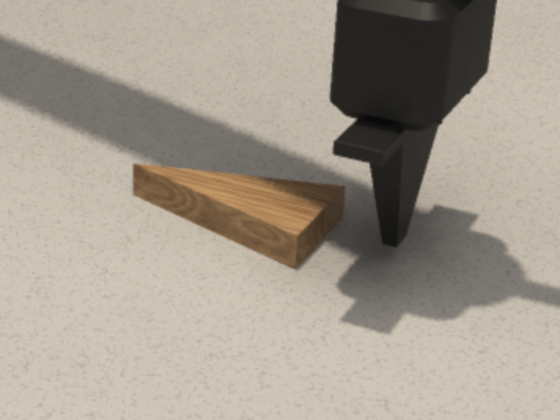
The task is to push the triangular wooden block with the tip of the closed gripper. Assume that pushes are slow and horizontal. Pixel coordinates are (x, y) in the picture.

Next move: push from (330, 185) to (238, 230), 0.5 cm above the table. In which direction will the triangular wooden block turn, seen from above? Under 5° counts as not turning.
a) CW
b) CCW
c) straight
a
